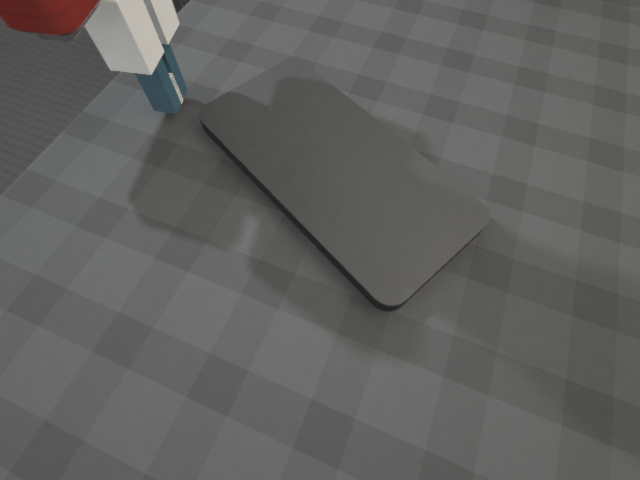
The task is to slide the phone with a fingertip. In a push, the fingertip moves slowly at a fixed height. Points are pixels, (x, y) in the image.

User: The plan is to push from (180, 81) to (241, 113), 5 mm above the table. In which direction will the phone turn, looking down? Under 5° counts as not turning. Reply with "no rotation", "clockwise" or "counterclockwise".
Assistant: no rotation
